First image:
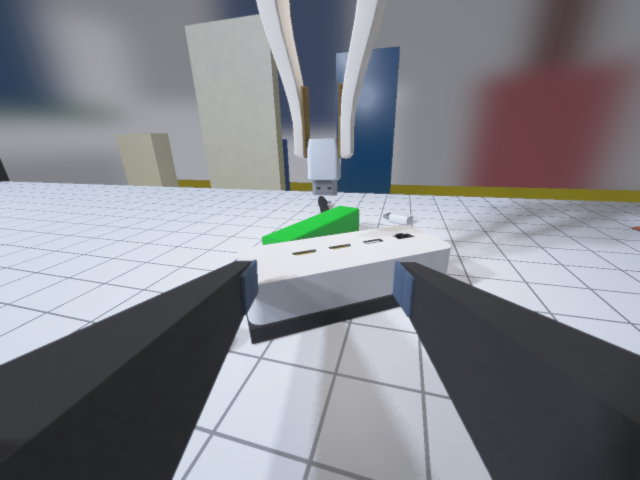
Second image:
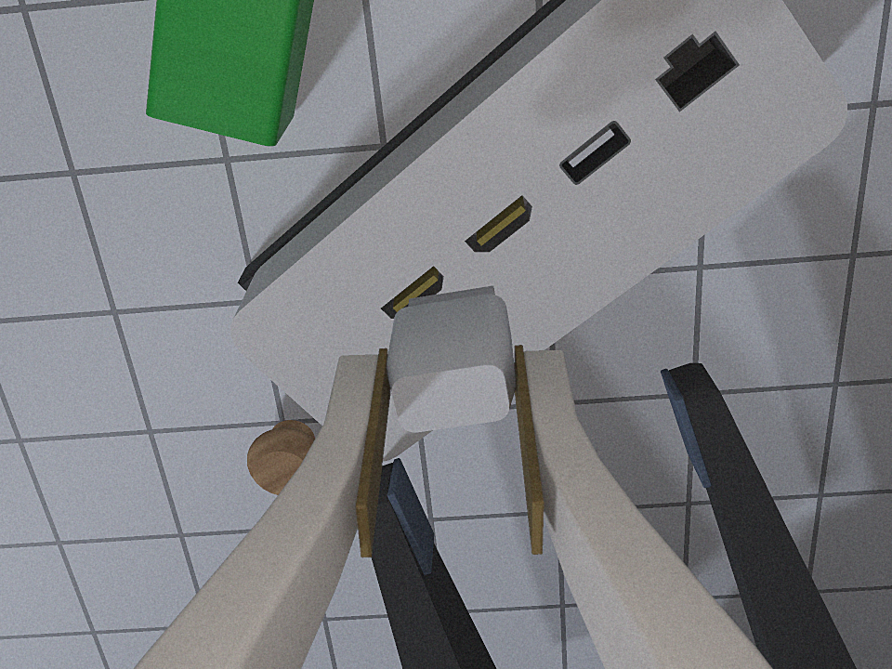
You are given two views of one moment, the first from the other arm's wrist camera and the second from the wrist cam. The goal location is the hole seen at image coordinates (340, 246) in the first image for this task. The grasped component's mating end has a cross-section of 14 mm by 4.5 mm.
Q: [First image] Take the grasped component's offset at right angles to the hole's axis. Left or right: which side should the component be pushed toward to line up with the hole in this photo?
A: right
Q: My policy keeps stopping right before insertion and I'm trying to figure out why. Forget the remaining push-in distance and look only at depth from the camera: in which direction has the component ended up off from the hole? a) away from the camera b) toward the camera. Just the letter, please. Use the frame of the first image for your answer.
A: a
